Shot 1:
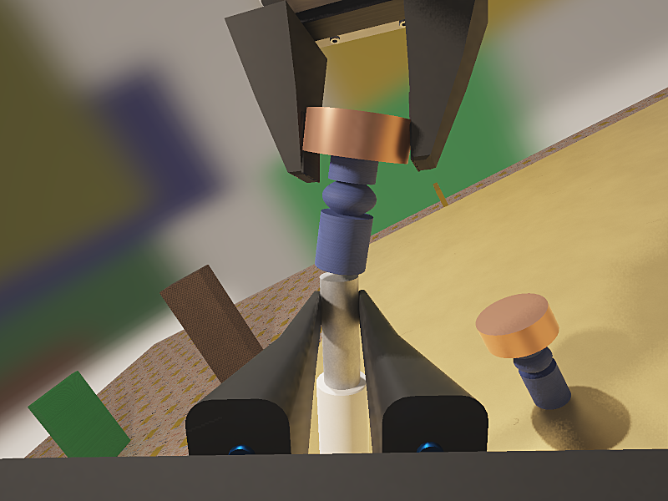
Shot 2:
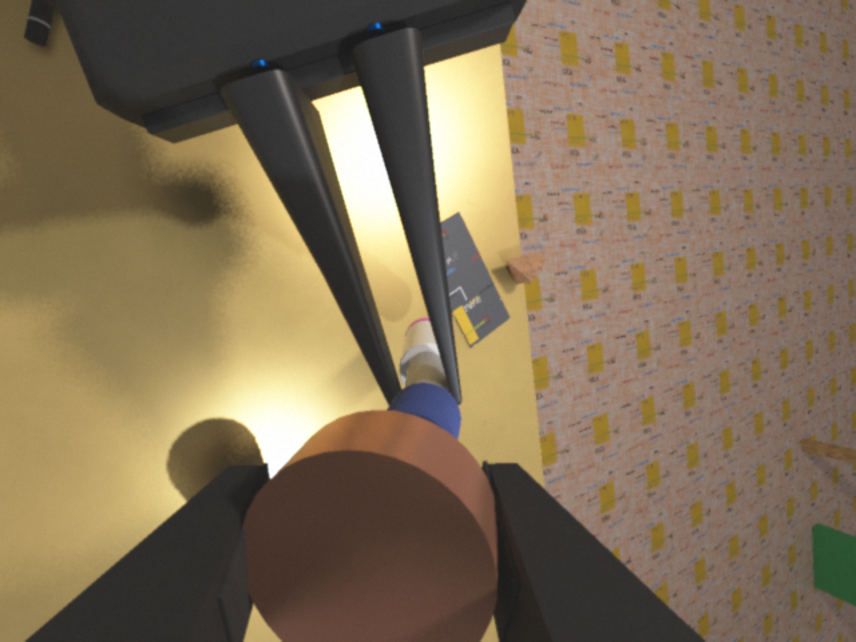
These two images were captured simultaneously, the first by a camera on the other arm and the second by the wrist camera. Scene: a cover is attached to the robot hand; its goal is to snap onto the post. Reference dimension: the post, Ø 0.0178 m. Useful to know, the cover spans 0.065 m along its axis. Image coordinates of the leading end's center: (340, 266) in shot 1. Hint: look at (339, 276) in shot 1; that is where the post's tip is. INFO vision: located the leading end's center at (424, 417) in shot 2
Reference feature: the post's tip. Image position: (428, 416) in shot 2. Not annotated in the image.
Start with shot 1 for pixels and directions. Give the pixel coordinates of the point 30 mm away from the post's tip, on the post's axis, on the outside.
(336, 210)

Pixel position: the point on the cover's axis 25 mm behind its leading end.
(347, 212)

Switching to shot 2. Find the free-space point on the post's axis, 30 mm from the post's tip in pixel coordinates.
(429, 461)

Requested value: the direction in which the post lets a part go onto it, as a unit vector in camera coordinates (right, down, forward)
[-0.01, -0.17, 0.99]

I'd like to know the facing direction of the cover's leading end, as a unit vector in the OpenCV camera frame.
[0.15, -0.18, 0.97]

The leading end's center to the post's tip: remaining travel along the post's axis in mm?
5 mm

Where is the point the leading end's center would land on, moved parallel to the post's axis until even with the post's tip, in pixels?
(424, 411)

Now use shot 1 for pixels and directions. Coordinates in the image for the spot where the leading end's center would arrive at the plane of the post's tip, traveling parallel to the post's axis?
(340, 277)

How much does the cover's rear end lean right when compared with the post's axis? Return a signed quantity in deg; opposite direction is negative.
9

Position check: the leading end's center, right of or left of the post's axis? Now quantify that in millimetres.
1 mm right

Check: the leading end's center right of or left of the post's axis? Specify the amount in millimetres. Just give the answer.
1 mm right

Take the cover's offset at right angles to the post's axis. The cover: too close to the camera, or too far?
Too close

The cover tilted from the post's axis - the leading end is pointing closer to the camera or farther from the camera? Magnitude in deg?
2° farther
